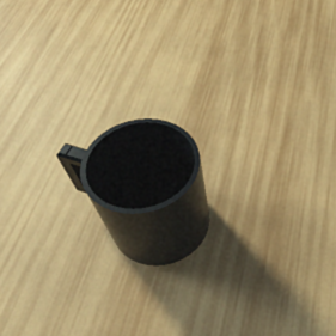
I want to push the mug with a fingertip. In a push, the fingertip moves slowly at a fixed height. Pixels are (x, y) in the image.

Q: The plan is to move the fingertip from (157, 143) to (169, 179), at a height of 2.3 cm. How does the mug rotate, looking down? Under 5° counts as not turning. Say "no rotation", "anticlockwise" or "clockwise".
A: clockwise
